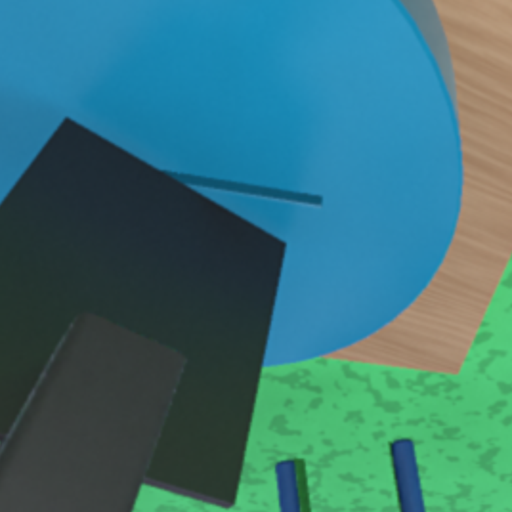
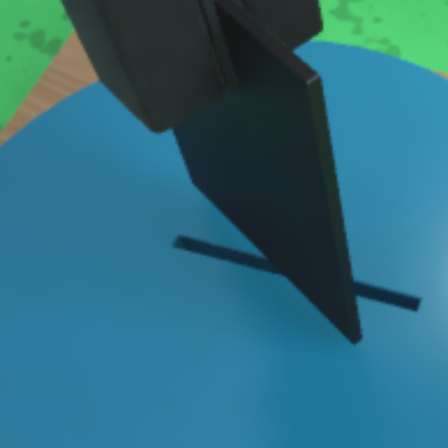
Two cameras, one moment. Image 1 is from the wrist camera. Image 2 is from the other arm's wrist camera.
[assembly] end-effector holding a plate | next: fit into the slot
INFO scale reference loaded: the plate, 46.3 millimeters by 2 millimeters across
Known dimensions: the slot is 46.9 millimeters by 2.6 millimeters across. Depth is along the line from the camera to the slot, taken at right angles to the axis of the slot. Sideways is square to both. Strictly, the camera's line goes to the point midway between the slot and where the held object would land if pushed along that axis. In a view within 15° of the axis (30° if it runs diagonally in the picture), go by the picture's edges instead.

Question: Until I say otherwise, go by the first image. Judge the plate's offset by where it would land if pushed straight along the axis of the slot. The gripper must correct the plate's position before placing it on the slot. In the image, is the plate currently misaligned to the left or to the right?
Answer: To the left
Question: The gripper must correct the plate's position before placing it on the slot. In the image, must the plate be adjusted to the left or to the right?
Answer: To the right
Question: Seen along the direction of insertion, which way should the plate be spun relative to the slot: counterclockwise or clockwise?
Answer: It should be spun counterclockwise.
